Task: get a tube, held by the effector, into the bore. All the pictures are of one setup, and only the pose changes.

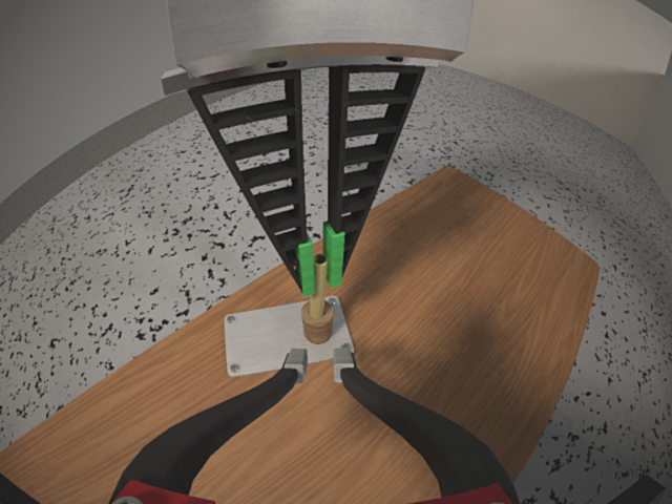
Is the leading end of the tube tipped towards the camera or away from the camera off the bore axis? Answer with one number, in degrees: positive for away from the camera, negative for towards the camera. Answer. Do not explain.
-2.8

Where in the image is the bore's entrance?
[317, 311]

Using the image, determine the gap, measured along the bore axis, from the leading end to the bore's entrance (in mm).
0.5 mm

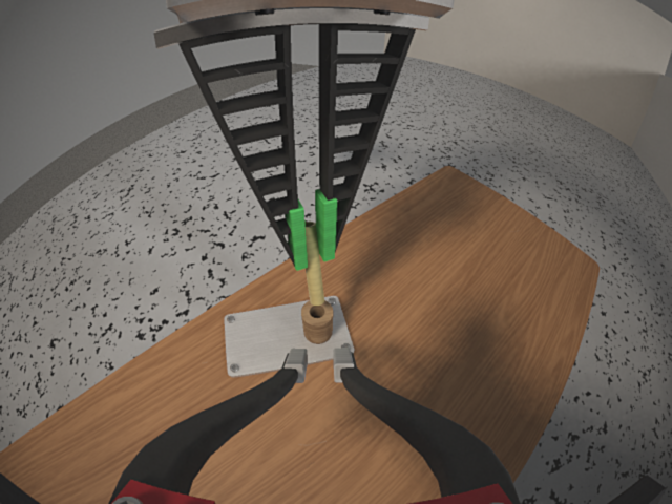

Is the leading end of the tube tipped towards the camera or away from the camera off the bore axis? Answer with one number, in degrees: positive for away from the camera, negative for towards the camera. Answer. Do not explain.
-19.8

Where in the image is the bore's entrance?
[317, 311]

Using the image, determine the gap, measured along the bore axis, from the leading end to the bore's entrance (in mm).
15.8 mm

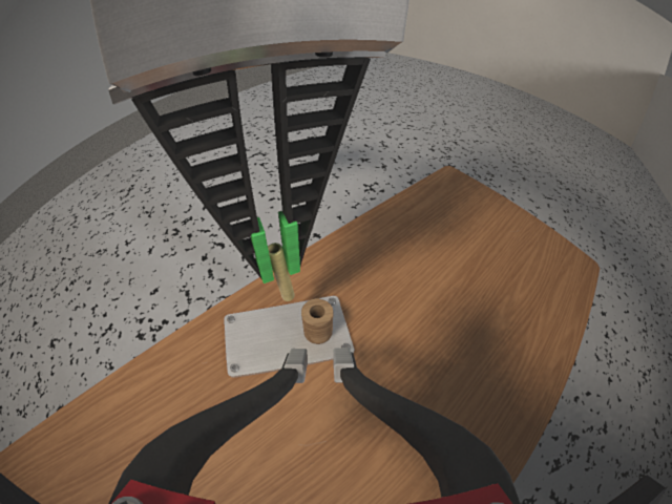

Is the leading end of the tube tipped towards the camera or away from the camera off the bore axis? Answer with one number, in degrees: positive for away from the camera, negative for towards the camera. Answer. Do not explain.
4.0

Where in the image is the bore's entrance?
[317, 311]

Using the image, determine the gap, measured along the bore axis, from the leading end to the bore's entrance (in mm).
2.0 mm
